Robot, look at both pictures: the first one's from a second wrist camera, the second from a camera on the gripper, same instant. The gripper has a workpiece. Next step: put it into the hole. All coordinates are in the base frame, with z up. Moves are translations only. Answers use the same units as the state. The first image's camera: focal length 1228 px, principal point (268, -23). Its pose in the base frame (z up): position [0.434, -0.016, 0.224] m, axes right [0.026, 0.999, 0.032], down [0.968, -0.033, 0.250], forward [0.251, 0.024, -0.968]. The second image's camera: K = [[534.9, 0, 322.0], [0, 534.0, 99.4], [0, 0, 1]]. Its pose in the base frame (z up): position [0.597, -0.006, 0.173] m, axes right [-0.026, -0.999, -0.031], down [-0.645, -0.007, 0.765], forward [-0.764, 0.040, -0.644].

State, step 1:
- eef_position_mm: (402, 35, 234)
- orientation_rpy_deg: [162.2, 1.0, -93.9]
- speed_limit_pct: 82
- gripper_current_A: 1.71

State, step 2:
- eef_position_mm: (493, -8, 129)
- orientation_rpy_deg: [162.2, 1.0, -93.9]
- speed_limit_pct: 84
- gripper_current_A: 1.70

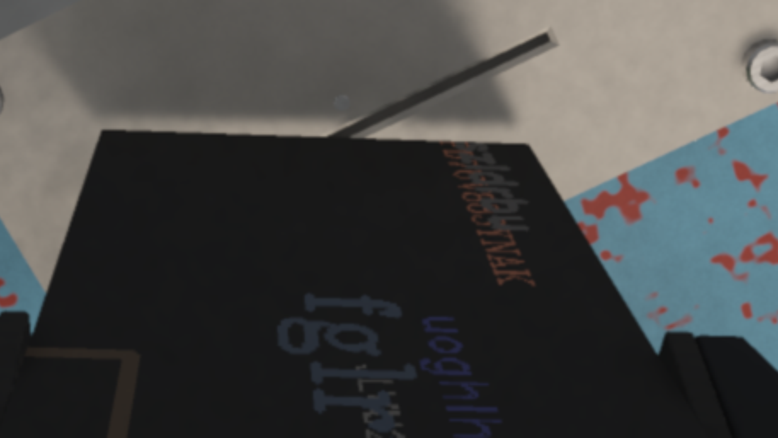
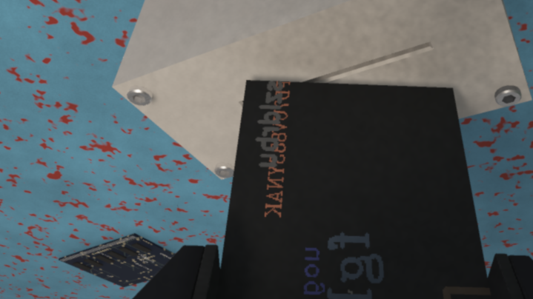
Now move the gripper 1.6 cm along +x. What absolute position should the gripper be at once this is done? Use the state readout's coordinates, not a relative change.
(509, -8, 129)
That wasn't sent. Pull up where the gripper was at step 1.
(402, 35, 234)
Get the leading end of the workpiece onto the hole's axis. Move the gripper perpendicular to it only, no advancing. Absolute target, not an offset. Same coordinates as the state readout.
(493, -3, 129)
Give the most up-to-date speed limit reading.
84%
